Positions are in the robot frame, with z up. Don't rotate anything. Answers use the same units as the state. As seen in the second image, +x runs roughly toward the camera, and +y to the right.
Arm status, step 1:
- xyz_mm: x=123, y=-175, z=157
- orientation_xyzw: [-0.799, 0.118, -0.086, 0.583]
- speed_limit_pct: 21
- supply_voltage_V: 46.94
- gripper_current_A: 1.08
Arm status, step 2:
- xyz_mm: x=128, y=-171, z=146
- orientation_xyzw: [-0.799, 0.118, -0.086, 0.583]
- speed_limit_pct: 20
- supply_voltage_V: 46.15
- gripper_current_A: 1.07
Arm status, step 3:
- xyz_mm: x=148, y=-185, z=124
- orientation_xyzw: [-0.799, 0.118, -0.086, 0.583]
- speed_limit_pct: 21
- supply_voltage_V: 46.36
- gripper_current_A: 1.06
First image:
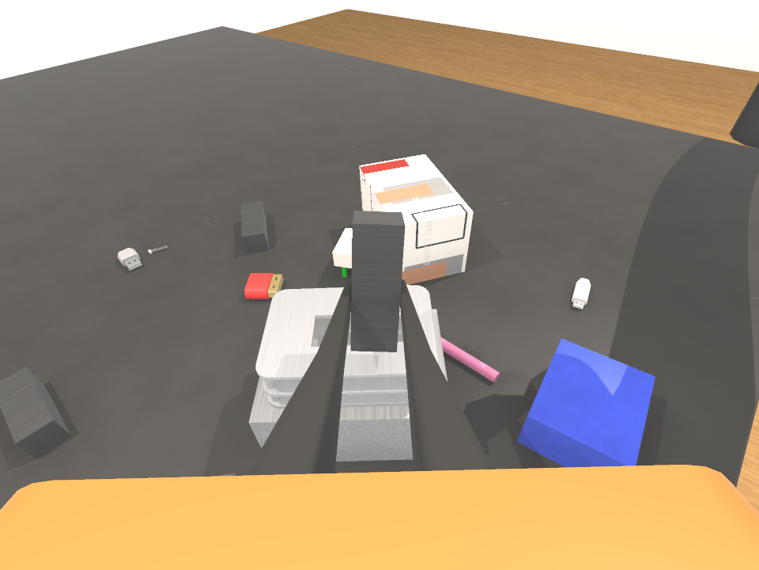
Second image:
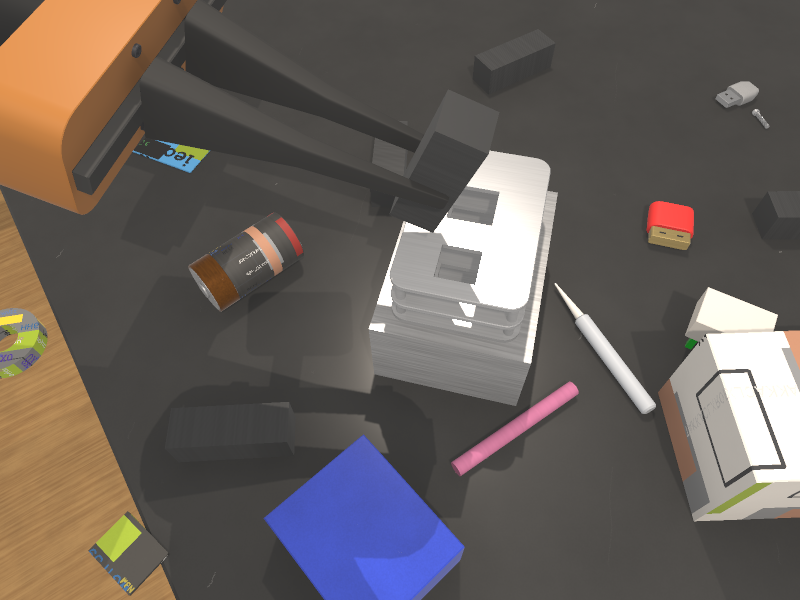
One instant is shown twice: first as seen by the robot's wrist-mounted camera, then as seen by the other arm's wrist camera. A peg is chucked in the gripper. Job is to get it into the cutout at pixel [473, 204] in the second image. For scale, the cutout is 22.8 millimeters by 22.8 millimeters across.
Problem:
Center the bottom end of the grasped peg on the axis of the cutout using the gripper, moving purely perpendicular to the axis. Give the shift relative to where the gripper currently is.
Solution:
x=-16, y=29, z=0
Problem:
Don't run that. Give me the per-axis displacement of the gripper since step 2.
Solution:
x=20, y=-14, z=-22
